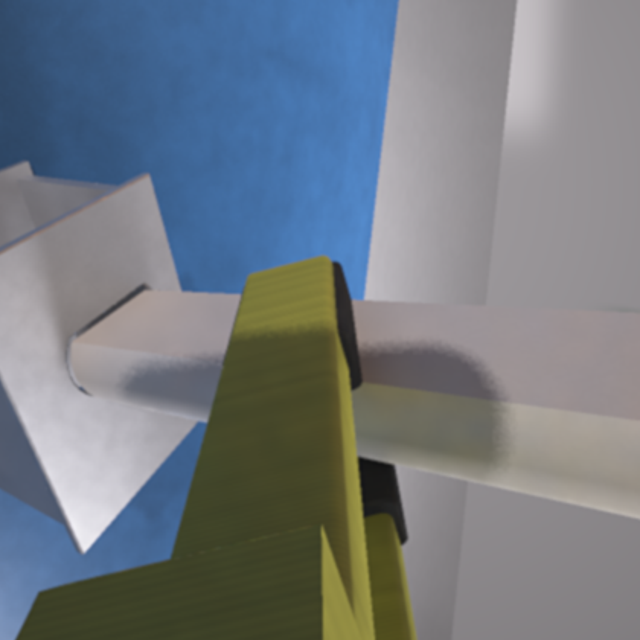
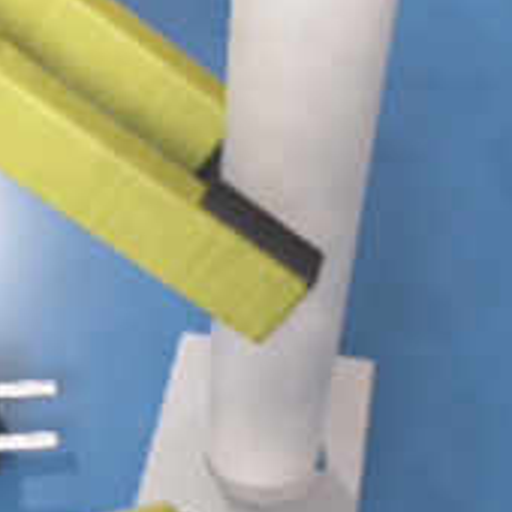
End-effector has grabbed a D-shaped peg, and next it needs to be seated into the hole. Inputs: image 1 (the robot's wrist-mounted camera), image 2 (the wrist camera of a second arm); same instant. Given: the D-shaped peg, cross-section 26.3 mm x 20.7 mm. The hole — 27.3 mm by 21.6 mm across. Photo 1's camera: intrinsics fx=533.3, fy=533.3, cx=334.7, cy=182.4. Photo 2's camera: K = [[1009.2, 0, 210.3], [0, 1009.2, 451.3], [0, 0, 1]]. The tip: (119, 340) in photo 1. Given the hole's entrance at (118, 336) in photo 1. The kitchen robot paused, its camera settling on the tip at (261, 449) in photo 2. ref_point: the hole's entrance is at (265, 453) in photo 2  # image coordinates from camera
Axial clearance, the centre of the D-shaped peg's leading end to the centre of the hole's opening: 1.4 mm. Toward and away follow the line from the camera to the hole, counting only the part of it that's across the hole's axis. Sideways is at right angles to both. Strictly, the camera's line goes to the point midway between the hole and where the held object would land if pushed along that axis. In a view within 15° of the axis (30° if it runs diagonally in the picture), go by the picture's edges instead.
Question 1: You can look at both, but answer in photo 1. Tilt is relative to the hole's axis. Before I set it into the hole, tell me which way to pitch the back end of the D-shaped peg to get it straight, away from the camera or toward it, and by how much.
Away from the camera by 8°
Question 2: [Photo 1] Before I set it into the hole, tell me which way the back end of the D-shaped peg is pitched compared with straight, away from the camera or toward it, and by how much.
Toward the camera by 8°
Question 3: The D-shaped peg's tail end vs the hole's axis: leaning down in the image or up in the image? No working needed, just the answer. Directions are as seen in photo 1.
up
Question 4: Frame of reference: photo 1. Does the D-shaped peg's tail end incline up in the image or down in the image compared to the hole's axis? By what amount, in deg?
up, 6°
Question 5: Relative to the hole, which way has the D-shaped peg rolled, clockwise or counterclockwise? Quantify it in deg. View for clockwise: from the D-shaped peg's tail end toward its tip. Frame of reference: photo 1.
clockwise, 2°
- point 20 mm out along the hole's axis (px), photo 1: (180, 355)
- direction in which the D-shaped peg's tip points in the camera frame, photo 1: [-0.85, 0.07, 0.52]
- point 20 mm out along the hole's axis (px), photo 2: (272, 398)
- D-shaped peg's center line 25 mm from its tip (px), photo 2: (271, 364)
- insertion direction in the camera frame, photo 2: [-0.03, 0.59, 0.80]
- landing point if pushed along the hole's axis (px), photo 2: (261, 453)
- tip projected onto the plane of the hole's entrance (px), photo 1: (115, 339)
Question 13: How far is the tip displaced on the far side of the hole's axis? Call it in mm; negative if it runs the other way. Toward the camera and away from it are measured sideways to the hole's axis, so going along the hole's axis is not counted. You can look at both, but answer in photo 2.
0
